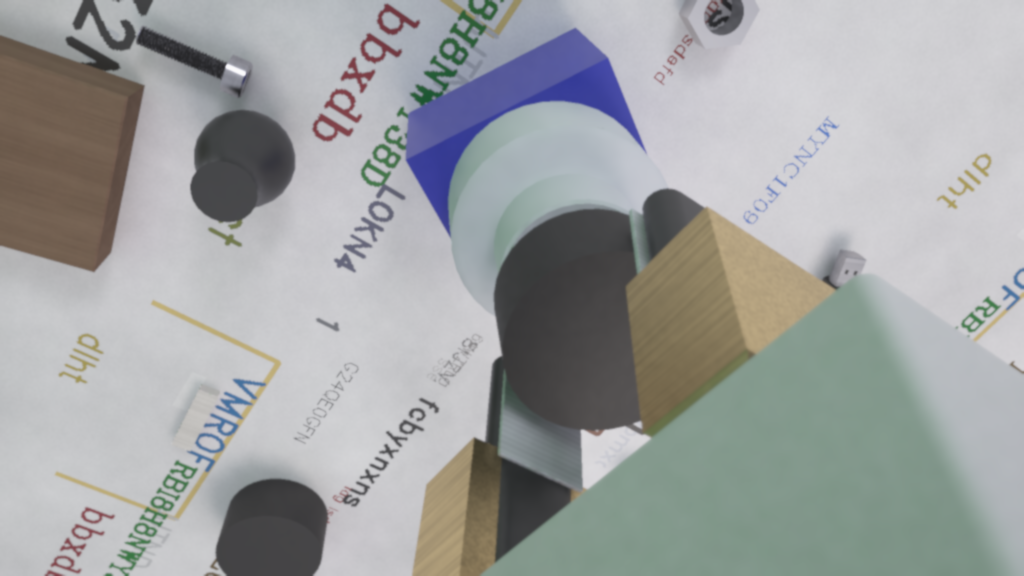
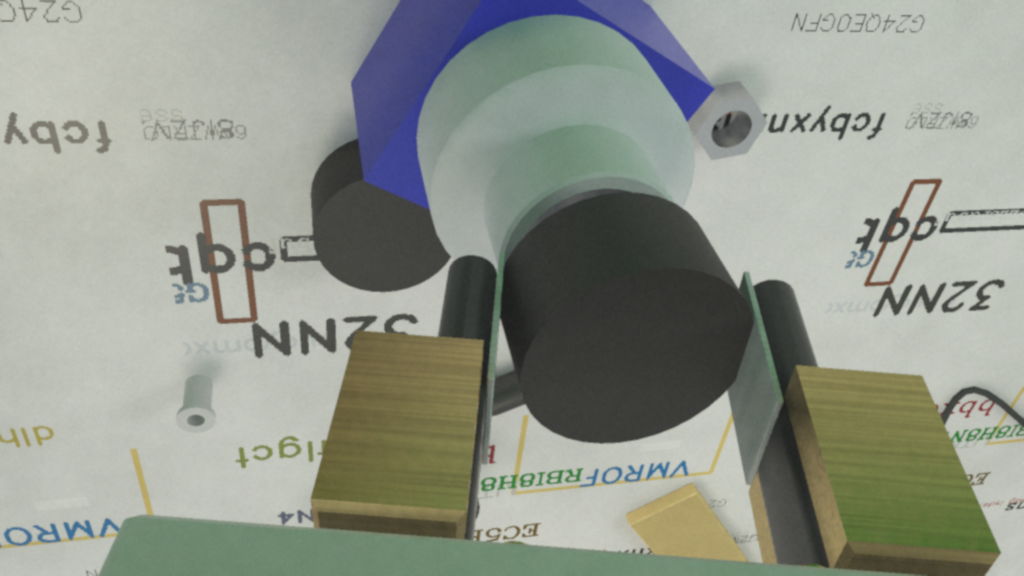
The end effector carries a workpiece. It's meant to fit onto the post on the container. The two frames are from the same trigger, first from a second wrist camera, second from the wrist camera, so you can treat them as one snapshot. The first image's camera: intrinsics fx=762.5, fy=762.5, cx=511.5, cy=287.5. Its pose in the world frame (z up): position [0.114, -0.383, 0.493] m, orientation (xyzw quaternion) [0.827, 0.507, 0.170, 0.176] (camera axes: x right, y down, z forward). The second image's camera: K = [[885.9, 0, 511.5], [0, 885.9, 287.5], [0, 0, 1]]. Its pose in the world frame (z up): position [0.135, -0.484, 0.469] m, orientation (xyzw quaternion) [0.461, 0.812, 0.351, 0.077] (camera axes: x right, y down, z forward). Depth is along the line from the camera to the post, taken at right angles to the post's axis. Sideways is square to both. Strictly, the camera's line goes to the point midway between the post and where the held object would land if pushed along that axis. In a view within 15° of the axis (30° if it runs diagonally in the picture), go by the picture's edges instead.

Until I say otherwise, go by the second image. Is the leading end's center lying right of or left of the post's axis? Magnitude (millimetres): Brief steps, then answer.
Leading end at (603,283), post at (592,253)
Gap along the axis ≈ 8.8 mm
Pushed straight on, it lands at (591,253)
Its miss has a component of 1.7 px left
Scale that way ≈ 5.25 px/mm
Offset = 1.7 / 5.25 = 0.3 mm
Final answer: 0.3 mm left
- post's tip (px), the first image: (579,275)
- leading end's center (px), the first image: (586,295)
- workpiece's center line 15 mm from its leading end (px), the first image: (600,330)
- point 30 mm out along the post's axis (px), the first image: (608,345)
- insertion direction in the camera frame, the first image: [-0.10, -0.46, 0.88]
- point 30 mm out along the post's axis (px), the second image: (640,363)
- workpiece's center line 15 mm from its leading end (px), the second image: (628,338)
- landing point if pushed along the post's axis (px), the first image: (578,276)
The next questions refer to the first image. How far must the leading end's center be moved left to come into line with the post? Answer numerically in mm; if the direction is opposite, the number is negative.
-0.3
